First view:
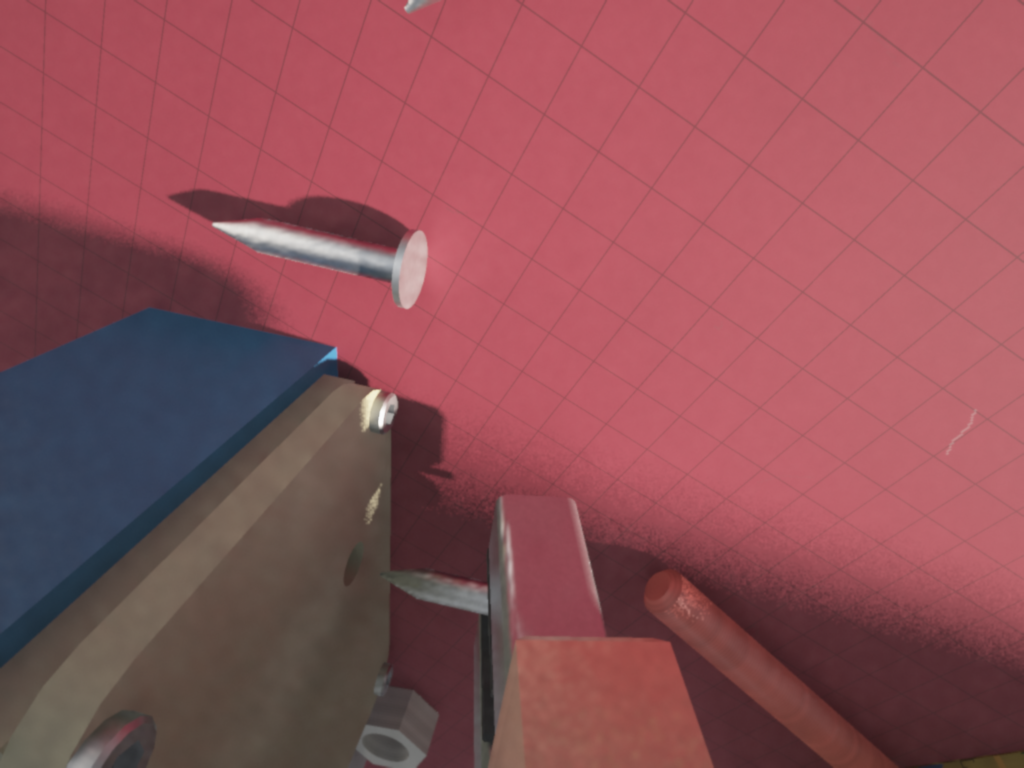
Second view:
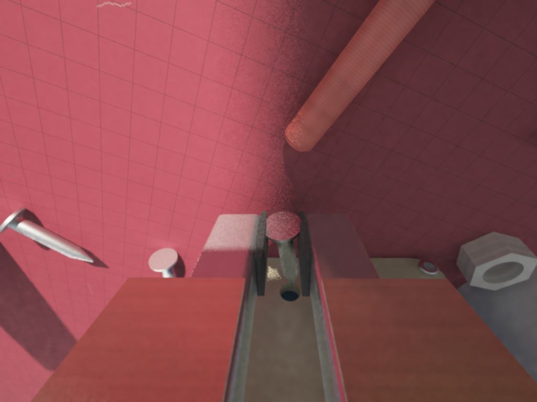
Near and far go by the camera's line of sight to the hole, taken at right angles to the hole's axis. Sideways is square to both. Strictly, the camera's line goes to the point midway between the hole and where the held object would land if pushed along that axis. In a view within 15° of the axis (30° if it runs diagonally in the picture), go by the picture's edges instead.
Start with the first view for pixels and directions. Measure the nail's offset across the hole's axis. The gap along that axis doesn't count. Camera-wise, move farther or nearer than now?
Nearer

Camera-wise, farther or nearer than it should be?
Farther

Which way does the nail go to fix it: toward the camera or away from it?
Toward the camera, 0.8 mm.

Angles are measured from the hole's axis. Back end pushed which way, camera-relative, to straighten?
Away from the camera.
